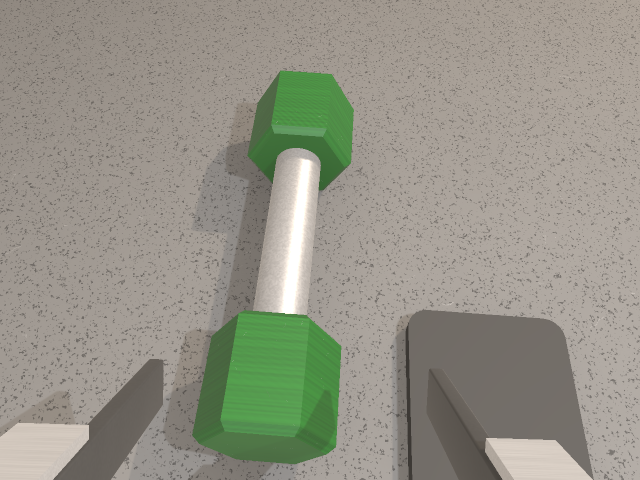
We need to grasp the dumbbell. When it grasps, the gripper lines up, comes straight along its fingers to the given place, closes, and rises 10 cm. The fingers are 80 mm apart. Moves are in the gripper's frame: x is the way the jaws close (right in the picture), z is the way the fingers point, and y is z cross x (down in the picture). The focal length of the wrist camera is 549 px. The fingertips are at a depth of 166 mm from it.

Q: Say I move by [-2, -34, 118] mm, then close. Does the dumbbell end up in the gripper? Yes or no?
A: Yes

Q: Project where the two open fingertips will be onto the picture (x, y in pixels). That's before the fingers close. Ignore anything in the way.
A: [224, 235] and [381, 240]
